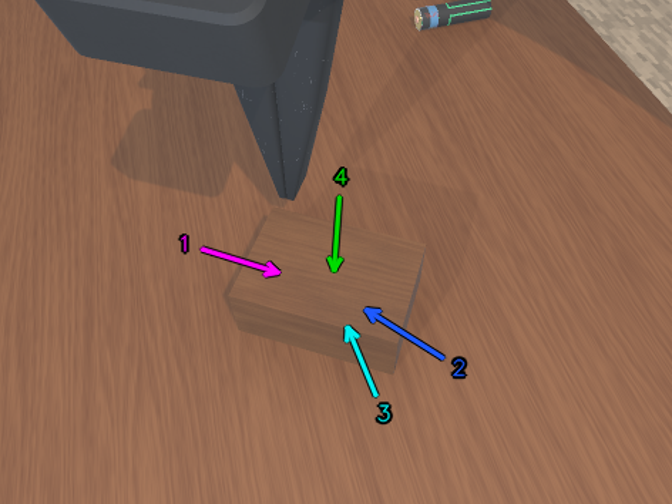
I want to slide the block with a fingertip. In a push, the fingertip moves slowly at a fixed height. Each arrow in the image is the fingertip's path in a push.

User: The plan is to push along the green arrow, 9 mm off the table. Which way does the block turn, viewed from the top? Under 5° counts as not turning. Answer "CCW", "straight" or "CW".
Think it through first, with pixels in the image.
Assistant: The push goes from [339, 197] to [334, 270].
In the image, it goes mostly down.
The center of mass is at [330, 287]. Projected to the push's height, it's at [331, 294].
The push's line passes through the center of mass.
Pushing down, through the center of mass, slides it with almost no turn.
Answer: straight
